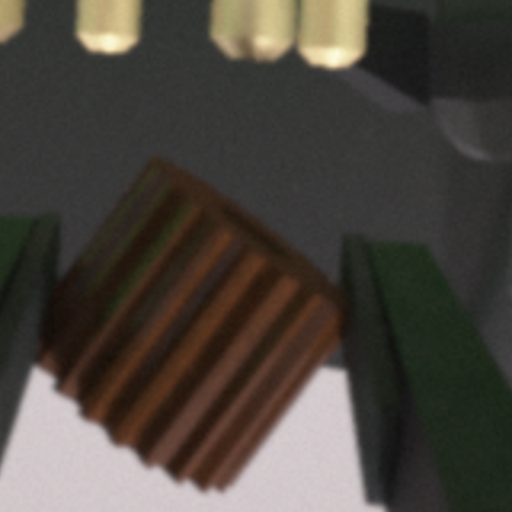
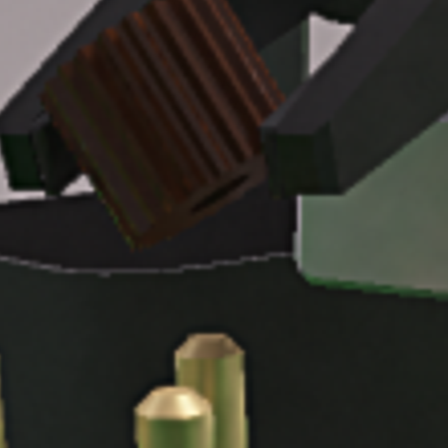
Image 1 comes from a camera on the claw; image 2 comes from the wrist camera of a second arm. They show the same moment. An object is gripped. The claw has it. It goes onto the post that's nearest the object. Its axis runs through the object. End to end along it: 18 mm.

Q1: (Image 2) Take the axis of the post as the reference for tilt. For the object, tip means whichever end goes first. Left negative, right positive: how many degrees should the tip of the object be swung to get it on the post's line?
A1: -29°

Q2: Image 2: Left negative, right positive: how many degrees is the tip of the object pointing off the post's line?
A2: 29°

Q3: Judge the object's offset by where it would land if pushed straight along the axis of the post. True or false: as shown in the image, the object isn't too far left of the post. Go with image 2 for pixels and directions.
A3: True

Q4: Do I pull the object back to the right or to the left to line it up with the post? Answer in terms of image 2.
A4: left

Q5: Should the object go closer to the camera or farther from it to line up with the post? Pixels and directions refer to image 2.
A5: Closer

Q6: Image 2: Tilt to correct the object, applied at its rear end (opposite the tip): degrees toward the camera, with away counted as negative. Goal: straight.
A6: 16°

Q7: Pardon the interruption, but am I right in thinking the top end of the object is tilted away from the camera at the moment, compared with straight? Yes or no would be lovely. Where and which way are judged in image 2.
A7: Yes

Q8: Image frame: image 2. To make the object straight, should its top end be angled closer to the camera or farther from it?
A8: It should be angled closer to the camera.
